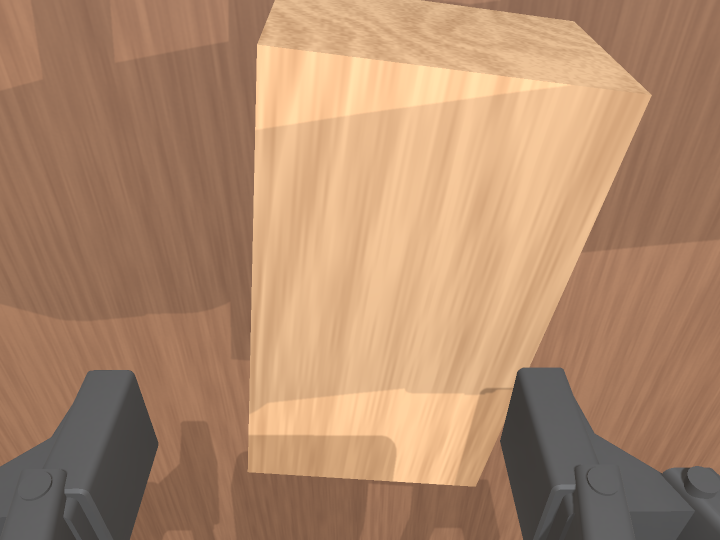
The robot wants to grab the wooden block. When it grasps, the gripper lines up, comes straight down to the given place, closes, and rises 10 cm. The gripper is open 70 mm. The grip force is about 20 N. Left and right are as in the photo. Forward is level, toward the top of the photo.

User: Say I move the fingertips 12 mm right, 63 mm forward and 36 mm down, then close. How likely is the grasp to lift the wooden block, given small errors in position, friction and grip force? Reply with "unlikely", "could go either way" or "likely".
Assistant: unlikely

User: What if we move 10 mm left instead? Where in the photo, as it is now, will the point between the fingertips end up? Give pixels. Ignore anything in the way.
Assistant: (277, 408)

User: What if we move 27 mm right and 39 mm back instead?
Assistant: (449, 512)

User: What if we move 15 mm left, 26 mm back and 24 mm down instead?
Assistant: (276, 398)
